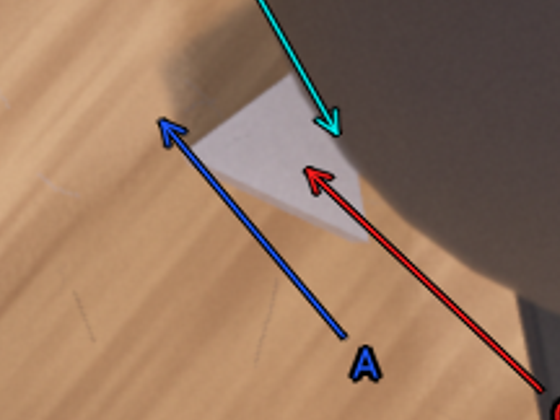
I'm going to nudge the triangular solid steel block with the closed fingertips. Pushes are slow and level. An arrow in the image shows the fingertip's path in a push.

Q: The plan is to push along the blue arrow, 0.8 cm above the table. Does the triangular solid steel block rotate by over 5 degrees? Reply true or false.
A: true
